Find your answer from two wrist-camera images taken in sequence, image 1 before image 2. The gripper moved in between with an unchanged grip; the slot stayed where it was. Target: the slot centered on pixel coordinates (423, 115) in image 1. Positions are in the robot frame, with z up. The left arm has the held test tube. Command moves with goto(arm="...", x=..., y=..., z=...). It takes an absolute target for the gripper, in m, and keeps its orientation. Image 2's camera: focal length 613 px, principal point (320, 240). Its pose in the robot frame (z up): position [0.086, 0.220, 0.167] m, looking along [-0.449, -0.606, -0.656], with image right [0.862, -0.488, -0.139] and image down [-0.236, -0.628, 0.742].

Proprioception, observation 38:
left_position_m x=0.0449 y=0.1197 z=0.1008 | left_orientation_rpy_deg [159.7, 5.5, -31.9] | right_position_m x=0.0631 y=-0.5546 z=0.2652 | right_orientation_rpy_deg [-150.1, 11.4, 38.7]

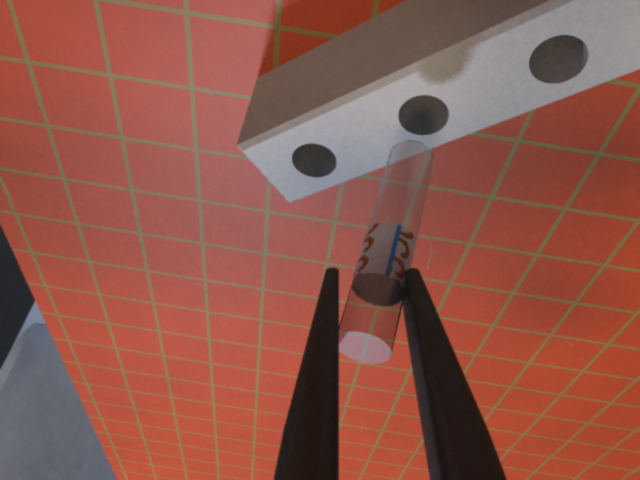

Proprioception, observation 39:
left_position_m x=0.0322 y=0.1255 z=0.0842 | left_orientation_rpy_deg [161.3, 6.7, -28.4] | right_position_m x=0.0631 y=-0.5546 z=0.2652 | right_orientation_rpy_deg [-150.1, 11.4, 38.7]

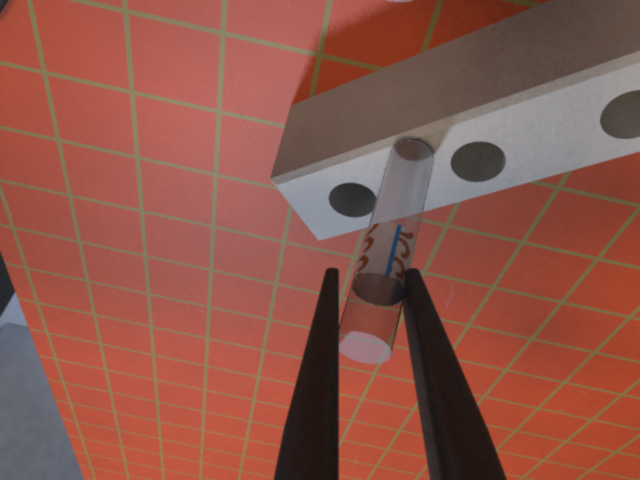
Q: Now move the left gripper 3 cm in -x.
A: goto(arm="left", x=0.0022, y=0.1255, z=0.0842)
